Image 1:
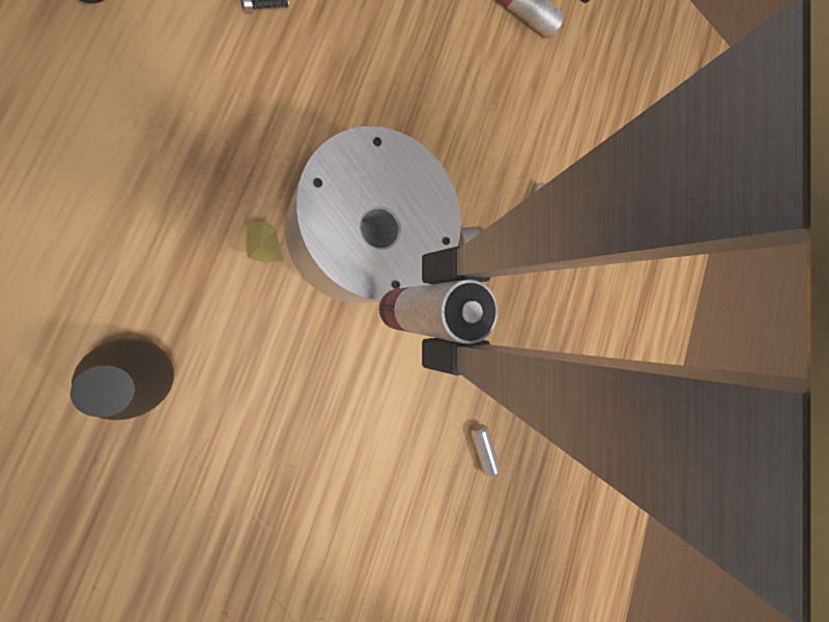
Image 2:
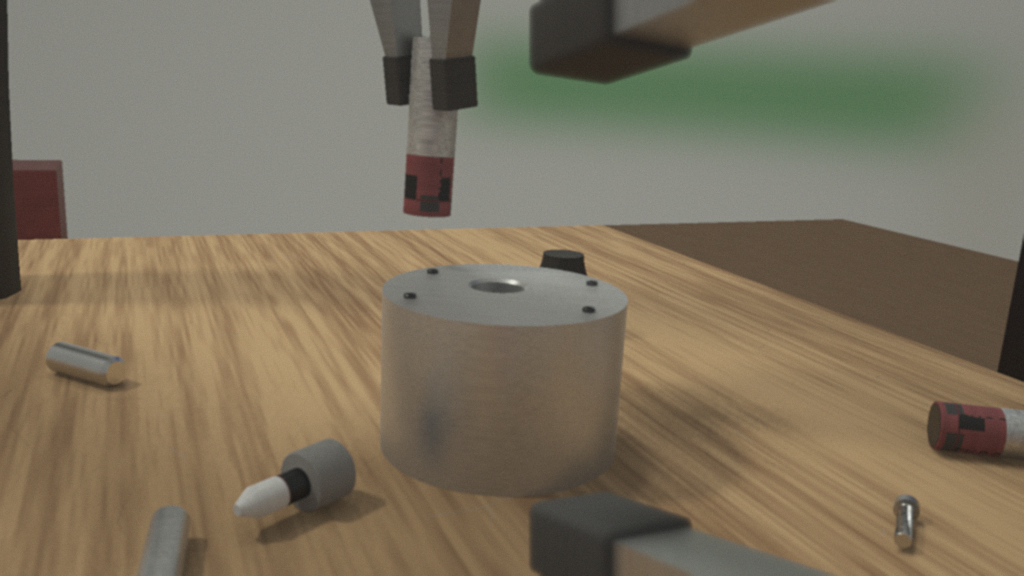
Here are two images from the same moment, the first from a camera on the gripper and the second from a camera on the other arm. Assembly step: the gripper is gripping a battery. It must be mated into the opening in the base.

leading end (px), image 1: [398, 309]
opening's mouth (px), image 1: [380, 227]
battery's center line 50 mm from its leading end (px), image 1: [447, 311]
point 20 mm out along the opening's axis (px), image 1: [395, 218]
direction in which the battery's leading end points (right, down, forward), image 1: [-0.35, -0.02, 0.94]
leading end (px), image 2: [426, 214]
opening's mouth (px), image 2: [498, 285]
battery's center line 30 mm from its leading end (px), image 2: [431, 135]
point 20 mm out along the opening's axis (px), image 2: [500, 230]
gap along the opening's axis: 20 mm
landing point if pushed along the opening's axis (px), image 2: [425, 264]
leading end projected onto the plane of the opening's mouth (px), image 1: [383, 309]
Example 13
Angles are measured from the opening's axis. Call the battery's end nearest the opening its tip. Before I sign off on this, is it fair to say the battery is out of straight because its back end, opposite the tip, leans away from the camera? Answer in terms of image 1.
No
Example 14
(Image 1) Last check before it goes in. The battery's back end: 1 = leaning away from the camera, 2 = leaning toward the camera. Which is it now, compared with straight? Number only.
2
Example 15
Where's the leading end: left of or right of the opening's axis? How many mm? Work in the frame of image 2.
left, 27 mm
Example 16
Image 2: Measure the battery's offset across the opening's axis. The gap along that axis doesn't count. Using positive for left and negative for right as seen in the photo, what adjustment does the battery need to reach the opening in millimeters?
-27 mm
